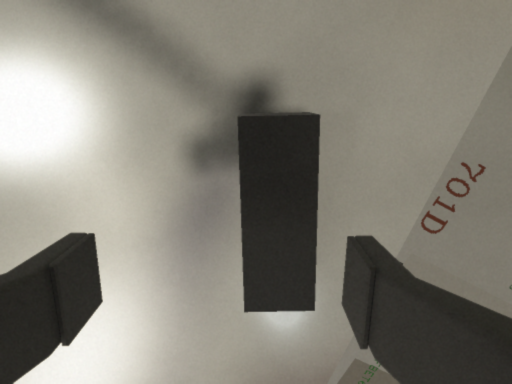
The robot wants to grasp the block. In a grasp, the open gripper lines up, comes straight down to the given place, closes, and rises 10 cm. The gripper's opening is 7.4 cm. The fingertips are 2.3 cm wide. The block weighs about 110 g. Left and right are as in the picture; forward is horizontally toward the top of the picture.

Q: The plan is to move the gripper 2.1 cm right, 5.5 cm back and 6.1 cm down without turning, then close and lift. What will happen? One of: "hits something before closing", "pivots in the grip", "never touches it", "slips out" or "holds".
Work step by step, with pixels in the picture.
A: Open fingertips: (205, 309) and (348, 310)
Their height above the table: 3.6 cm
Way in: clear.
Between the pads: nothing. They close 0.2 cm short of it.
Answer: never touches it

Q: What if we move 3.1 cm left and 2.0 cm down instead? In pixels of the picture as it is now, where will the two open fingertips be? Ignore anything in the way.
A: (38, 241) and (245, 244)

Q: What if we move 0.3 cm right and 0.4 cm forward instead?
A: (106, 254) and (353, 257)

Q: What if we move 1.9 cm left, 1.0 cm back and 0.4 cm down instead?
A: (49, 292) and (279, 294)

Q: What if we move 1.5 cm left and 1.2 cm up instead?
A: (25, 289) and (300, 292)
